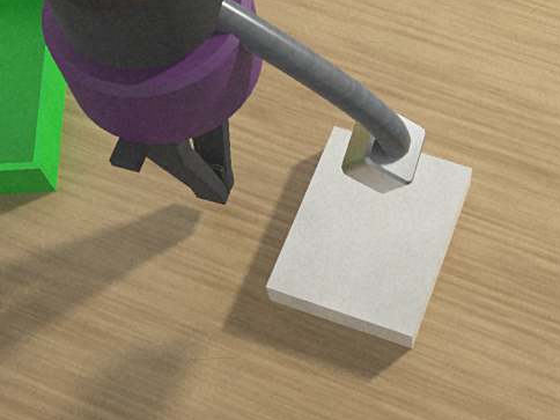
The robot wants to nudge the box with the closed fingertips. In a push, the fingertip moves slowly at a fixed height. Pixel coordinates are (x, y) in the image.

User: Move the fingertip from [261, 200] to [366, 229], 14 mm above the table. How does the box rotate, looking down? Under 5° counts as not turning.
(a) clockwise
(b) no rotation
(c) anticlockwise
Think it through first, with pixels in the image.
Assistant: In the image, it goes mostly right.
The center of mass is at [372, 233].
The push's line passes through the center of mass.
Pushing right, through the center of mass, slides it with almost no turn.
Answer: b
